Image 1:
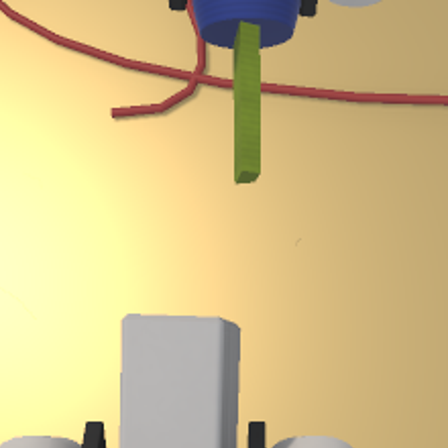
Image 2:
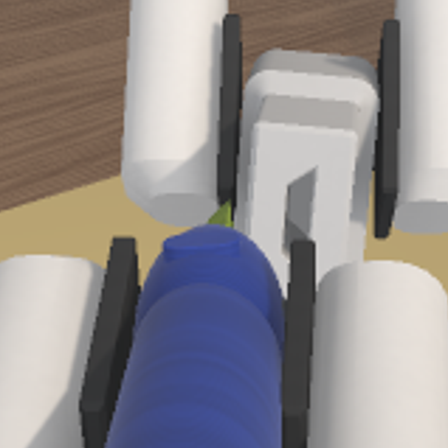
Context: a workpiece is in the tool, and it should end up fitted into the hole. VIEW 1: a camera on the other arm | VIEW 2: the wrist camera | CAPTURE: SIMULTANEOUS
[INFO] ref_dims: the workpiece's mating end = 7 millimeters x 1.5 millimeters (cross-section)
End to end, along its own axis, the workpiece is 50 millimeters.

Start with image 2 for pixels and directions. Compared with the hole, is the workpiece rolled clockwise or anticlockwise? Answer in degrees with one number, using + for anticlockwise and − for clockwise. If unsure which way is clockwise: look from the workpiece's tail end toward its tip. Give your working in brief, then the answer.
Across its tip, its midline runs from [211, 252] to [234, 251]
Matched to the hole, that would run from [211, 250] to [234, 252]
So it's rolled about 9° anticlockwise
So: 9
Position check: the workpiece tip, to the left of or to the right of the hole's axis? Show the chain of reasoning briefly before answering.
Tip at [223, 251], hole at [297, 221]
Gap along the axis ≈ 10.2 mm
Pushed straight in, it lands at [235, 212]
Its miss has a component of 62.0 px to the left
Scale that way ≈ 14.43 px/mm
Offset = 62.0 / 14.43 = 4.3 mm
So: left
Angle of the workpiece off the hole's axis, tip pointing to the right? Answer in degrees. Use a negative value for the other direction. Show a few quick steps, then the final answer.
Tip at [223, 251]
30 mm back along its center line: [199, 421]
If it were straight, that would be at [172, 419]
The difference has a component of 27.0 px to the right
At about 20.98 px/mm, that's 27.0 / 20.98 = 1.3 mm
Its tail end leans asin(1.3 / 30) = 2° that way, so its tip points to the left
So: -2
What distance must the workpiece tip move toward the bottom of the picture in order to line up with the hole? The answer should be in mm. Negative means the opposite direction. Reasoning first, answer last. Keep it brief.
Tip at [223, 251], hole at [297, 221]
Gap along the axis ≈ 10.2 mm
Pushed straight in, it lands at [235, 212]
Its miss has a component of 8.2 px toward the top of the picture
Scale that way ≈ 13.96 px/mm
Offset = 8.2 / 13.96 = 0.6 mm
So: 0.6
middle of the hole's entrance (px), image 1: [185, 318]
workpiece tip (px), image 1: [248, 177]
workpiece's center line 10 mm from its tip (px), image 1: [246, 32]
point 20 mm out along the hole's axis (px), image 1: [192, 35]
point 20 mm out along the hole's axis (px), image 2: [283, 306]
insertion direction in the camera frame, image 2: [0.03, -0.32, 0.95]
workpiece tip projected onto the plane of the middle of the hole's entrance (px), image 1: [243, 320]
